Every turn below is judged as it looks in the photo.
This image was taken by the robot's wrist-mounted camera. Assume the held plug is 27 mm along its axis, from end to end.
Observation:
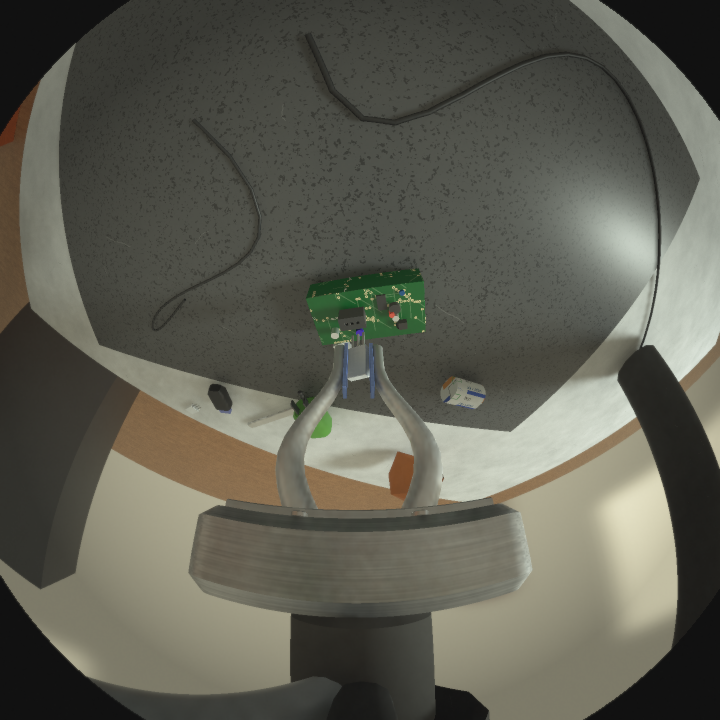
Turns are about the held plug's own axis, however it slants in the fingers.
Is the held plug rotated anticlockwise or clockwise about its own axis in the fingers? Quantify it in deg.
31° anticlockwise
